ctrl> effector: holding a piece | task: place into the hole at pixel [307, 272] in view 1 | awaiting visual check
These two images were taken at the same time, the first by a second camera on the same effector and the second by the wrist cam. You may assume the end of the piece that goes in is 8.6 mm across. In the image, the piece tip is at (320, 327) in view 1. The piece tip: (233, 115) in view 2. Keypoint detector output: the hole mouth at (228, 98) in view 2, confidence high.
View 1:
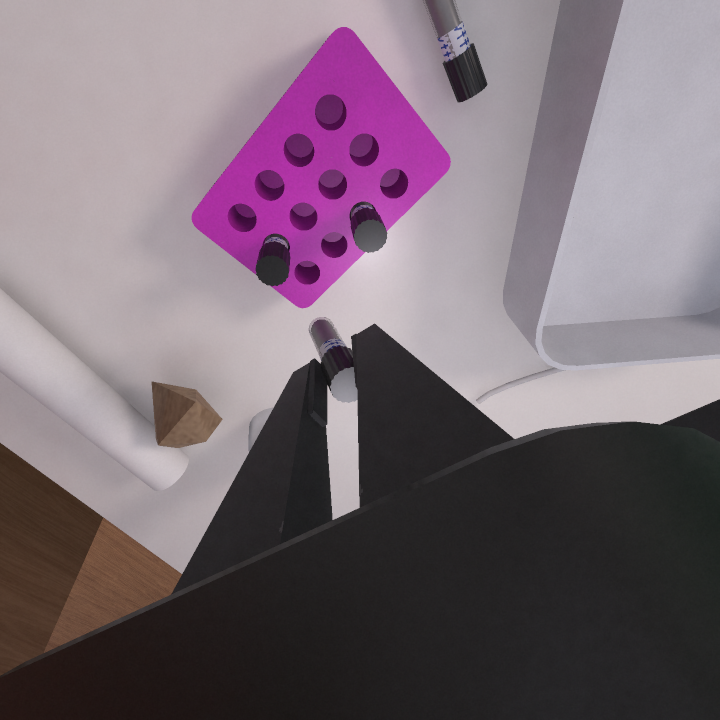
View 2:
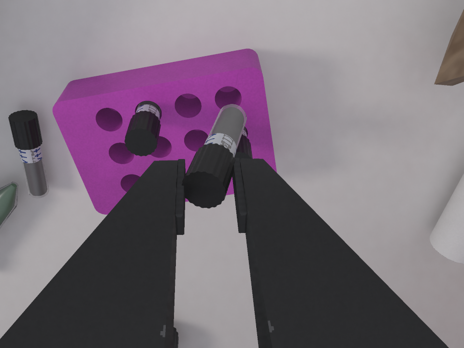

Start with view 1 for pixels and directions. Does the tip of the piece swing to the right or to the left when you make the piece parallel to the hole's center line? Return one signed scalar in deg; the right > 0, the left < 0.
+10
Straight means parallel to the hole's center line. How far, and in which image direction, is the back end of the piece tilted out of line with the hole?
10° to the right
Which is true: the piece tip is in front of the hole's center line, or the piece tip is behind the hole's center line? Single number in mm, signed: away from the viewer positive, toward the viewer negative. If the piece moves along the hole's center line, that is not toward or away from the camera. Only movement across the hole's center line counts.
+7
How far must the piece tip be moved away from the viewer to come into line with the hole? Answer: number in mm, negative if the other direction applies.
-7
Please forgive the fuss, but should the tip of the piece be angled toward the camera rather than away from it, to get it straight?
Yes
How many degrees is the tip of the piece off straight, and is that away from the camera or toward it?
8°, away from the camera
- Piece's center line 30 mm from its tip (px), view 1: (342, 369)
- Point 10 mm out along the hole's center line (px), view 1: (307, 284)
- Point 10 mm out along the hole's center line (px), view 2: (229, 111)
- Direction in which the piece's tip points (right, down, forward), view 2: [0.18, -0.56, 0.81]
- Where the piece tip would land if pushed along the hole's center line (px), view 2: (229, 78)
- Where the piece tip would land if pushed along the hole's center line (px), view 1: (318, 288)
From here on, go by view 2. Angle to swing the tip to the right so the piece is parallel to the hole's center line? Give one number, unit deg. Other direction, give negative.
-13
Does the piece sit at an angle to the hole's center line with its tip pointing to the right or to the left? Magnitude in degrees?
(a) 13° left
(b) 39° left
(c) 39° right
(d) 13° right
d
